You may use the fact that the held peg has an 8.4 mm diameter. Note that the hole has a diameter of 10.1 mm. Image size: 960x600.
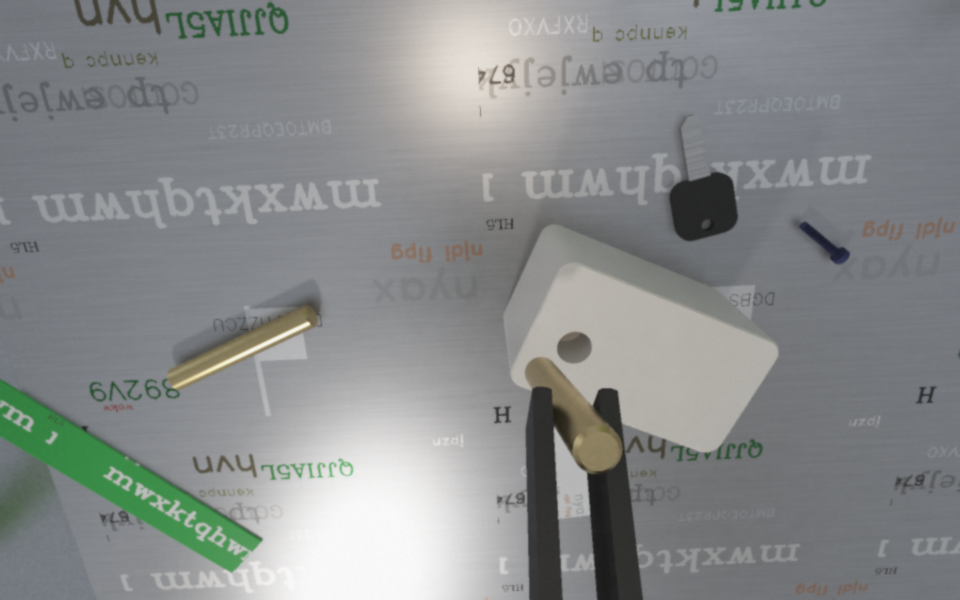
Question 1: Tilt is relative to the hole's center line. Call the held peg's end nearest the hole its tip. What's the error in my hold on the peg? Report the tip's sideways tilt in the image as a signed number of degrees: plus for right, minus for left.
-7°

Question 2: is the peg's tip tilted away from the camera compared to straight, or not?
yes

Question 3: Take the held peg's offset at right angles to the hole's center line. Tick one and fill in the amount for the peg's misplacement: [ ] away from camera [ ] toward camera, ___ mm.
Toward camera, 4 mm

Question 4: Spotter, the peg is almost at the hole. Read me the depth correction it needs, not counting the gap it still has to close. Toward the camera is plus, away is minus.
-4 mm

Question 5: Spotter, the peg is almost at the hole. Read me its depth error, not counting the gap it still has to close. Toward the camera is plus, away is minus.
+4 mm

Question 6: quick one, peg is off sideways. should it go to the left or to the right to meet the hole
to the right

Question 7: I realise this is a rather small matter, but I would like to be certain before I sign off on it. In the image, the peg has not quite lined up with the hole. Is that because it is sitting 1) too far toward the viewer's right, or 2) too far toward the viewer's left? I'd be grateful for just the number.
2

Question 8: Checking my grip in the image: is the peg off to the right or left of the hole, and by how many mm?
Left, 11 mm
